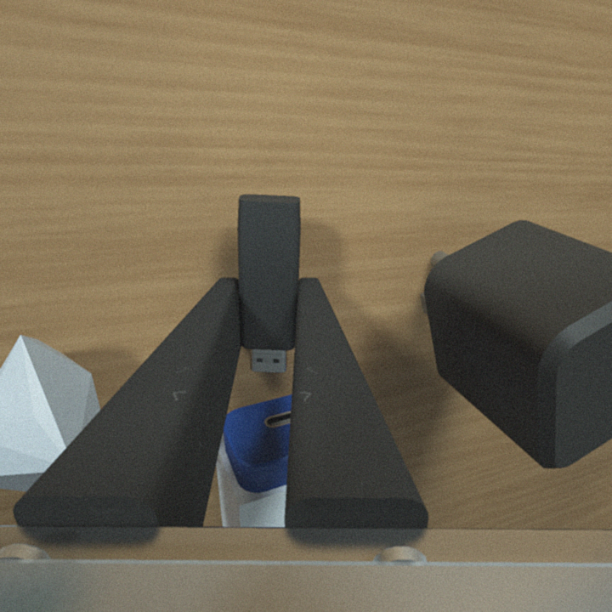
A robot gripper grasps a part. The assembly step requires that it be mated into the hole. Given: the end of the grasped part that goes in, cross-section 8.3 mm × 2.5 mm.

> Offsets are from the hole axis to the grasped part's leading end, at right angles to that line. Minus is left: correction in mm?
3.4 mm
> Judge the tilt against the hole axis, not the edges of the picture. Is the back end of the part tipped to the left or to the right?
right
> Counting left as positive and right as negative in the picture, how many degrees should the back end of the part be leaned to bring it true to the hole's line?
2°
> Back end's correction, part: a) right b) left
b
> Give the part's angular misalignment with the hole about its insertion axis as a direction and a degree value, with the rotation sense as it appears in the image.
clockwise 24 deg
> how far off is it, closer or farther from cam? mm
closer, 1.4 mm
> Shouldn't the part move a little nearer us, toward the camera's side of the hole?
No
